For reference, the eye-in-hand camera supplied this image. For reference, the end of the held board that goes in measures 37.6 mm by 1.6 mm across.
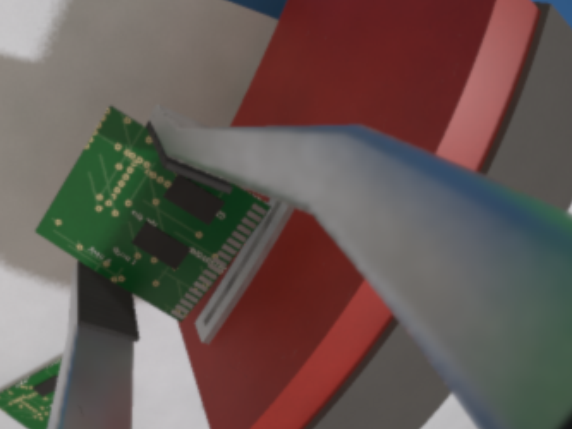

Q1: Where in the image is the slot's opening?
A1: [242, 264]

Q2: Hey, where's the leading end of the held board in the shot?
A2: [225, 267]

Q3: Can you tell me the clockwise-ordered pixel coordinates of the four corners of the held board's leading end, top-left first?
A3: [270, 205], [271, 207], [181, 322], [181, 319]

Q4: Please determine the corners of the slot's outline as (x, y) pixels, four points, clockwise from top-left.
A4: [280, 193], [284, 197], [205, 327], [203, 321]

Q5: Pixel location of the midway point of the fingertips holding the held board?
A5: [137, 205]

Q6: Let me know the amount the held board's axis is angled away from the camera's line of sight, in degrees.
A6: 74°

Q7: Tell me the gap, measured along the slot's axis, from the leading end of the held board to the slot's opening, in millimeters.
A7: 3.1 mm

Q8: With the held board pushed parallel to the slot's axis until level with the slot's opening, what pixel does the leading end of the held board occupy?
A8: [235, 270]

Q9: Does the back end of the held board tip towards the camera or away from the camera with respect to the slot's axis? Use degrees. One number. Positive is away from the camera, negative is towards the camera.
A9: +13

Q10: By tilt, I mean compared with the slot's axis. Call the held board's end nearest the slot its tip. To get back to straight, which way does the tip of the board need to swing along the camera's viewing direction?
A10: Away from the camera

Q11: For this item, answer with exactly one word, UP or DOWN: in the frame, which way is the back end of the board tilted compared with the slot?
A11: UP

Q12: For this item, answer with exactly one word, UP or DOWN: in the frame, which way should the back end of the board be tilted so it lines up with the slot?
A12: DOWN

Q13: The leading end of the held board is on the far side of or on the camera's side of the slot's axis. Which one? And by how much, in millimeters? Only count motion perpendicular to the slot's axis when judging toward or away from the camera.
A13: far side, 2.2 mm

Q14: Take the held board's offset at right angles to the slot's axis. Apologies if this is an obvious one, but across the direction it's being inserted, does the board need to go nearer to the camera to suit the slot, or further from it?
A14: nearer

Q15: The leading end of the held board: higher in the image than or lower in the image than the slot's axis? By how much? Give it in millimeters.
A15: lower, 2.1 mm

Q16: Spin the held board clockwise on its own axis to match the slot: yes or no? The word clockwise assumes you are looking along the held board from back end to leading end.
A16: no

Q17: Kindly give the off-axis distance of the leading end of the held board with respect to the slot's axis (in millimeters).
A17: 3.0 mm
